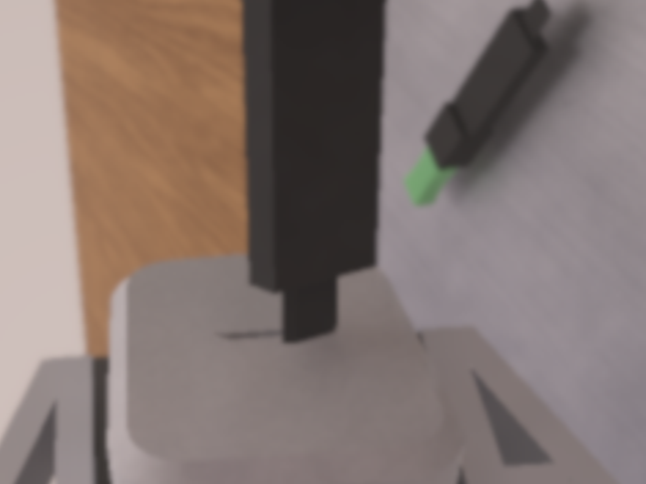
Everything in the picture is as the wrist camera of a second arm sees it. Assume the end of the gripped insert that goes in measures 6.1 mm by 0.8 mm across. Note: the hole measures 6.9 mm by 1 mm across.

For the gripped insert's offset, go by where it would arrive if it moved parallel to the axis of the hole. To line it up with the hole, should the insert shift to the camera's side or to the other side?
the other side

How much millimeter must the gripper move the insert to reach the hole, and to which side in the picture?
5.1 mm to the left

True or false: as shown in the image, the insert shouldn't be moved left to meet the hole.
False

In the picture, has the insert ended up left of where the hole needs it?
No

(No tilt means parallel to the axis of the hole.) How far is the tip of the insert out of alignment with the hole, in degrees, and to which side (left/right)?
1.6 degrees, right

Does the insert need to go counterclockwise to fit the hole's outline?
No

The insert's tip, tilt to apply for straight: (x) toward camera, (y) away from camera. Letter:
y

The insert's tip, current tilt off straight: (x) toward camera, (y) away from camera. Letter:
x
